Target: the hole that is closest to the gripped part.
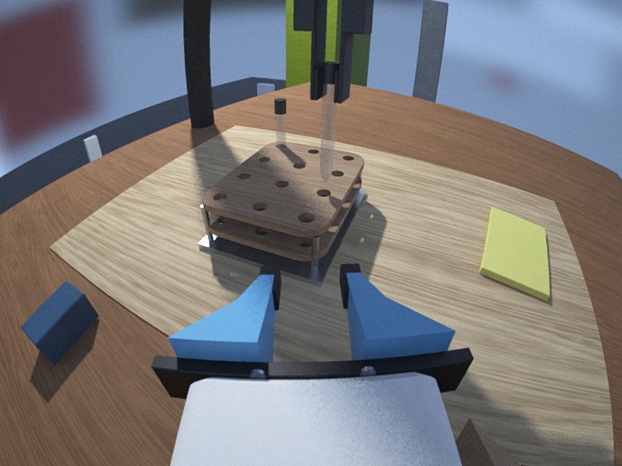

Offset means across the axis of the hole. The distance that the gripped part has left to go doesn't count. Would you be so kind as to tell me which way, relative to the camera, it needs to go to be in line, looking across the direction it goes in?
Toward the camera
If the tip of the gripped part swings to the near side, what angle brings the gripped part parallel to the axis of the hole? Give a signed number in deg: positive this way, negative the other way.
0
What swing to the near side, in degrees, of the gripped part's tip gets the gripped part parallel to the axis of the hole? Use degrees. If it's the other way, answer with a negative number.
0
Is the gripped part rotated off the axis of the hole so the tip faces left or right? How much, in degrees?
0°
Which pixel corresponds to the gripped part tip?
(325, 181)
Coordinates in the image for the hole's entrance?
(323, 192)
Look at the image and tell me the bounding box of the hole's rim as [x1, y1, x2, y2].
[316, 189, 331, 196]
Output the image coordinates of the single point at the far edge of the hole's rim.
(323, 189)
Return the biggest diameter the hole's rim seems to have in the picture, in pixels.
15
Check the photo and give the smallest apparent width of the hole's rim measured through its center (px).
8
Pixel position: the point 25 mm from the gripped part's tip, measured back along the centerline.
(327, 150)
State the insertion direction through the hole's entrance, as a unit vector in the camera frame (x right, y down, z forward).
[-0.02, 0.78, 0.62]
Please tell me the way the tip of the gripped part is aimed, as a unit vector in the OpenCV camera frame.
[-0.02, 0.78, 0.62]
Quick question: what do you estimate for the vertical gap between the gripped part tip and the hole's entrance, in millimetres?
8
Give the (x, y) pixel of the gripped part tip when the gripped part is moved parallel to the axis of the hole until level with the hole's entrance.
(325, 191)
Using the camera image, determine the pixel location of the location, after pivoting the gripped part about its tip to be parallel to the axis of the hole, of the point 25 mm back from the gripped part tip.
(327, 150)
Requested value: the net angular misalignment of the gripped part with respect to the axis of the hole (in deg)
0
